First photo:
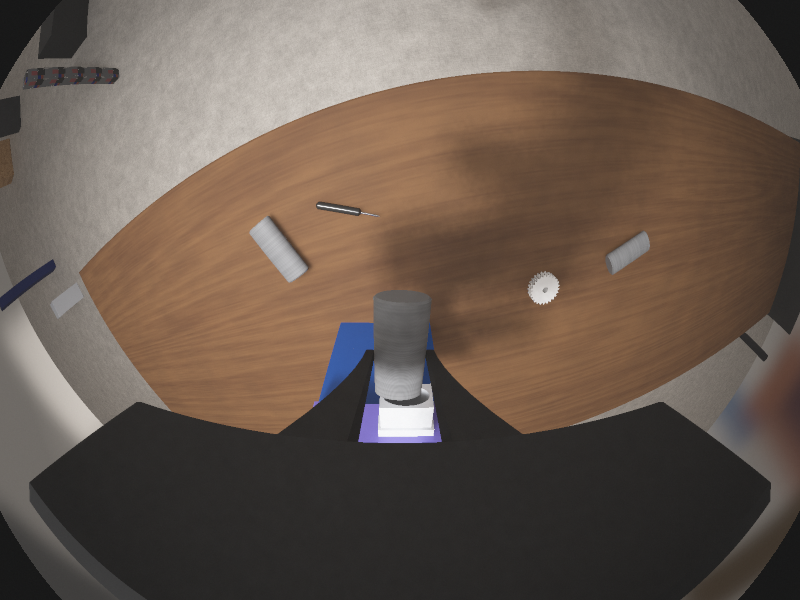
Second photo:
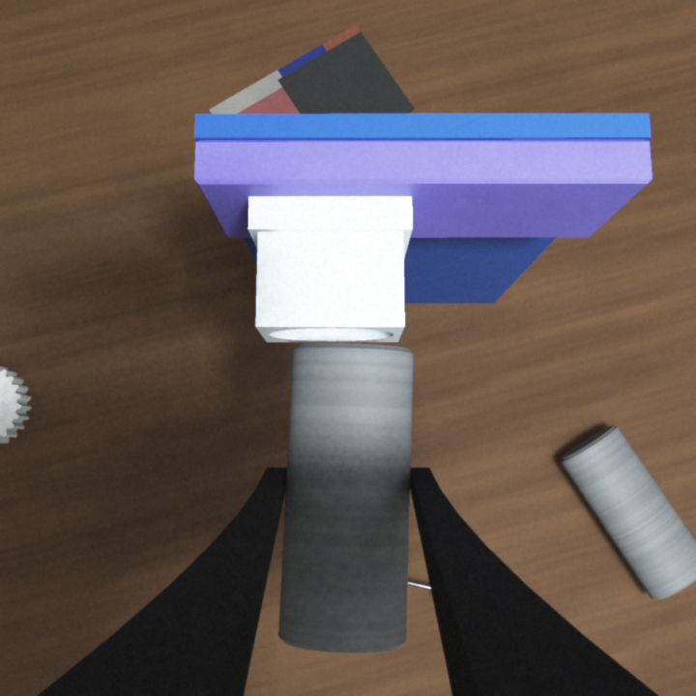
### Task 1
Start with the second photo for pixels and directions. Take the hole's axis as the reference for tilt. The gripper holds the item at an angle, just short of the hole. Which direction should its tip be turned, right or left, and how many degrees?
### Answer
Left, 2.1 degrees

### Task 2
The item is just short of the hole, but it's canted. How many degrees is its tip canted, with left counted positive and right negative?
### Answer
-2.1°

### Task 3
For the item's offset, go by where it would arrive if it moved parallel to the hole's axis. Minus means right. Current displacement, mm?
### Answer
-5 mm

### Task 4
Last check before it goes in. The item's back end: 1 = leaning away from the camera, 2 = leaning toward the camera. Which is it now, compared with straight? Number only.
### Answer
1

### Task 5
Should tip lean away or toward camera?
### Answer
away
